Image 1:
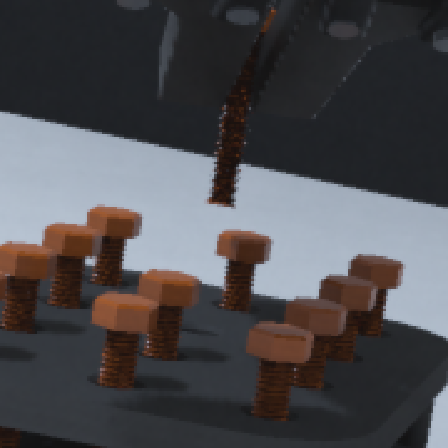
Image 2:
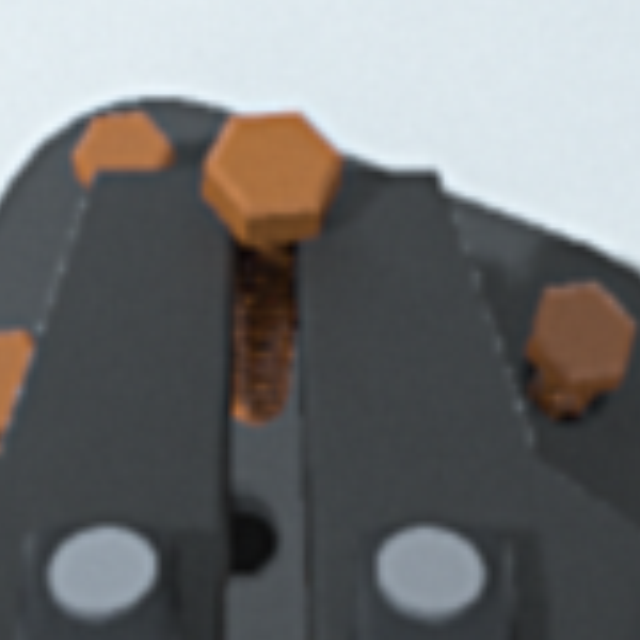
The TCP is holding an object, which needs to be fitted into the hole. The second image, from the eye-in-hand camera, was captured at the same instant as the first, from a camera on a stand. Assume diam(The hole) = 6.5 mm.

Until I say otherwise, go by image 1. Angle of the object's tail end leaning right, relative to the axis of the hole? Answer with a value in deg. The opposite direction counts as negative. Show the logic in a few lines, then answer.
Tip at (220, 205)
10 mm back along its center line: (231, 138)
If it were straight, that would be at (230, 139)
The difference has a component of 1.4 px right
At about 6.7 px/mm, that's 1.4 / 6.7 = 0.2 mm
Its tail end leans asin(0.2 / 10) = 1° that way, so its tip points left
Answer: +1
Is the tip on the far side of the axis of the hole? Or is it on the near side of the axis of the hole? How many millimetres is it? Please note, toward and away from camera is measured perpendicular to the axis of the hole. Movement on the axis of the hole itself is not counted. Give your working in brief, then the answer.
Image 1: tip at (220, 205), hole at (199, 328)
Image 2: tip at (256, 394), hole at (242, 531)
Let g be the gap along the axis, d the offset away from image 1's camera, and s the offset to the right in image 1
s ≈ 0.5 mm
In image 1 it looks 18.8 mm out along the axis: 0.98 g + 0.2 d = 18.8
In image 2 it looks 9.3 mm out along the axis: 0.28 g + 0.94 d - 0.21 s = 9.3
Solving: g = 18.3 mm, d = 4.6 mm
Answer: far side, 4.6 mm
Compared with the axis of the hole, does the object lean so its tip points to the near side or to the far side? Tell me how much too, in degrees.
near side, 8°
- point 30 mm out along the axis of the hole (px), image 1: (228, 131)
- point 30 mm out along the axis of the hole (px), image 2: (237, 394)
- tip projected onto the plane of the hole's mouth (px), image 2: (257, 475)
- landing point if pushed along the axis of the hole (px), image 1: (204, 323)
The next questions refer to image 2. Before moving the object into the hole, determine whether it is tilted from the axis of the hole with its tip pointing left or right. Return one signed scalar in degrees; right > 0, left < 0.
-3
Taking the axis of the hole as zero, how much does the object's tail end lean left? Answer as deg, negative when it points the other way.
-3
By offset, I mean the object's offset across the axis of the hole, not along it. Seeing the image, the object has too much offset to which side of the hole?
The right
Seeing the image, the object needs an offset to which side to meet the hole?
The left
